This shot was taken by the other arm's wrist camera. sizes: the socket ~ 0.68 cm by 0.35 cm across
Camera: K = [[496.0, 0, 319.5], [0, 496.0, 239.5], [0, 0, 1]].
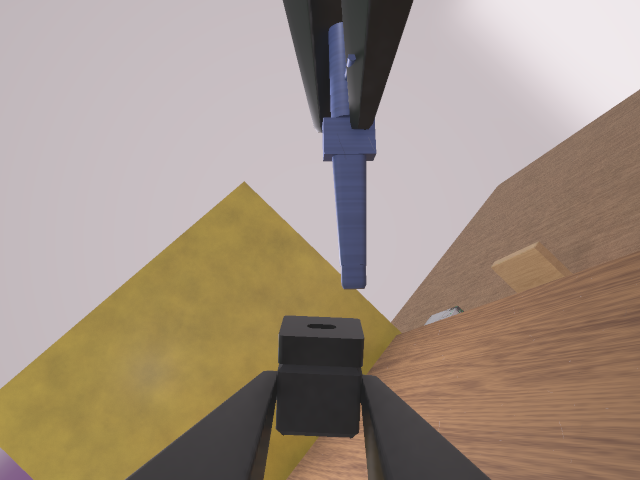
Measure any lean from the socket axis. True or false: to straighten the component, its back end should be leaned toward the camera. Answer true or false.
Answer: true
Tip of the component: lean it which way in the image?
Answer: Left
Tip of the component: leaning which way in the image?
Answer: Right
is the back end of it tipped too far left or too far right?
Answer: left
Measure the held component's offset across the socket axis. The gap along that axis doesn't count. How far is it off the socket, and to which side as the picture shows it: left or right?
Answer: 7.1 mm to the right
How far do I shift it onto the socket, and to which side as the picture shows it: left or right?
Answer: 7.1 mm to the left
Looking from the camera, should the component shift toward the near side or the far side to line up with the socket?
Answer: Near side
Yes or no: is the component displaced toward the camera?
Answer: No
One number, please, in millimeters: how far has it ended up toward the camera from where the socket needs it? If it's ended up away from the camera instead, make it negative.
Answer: -2.5 mm
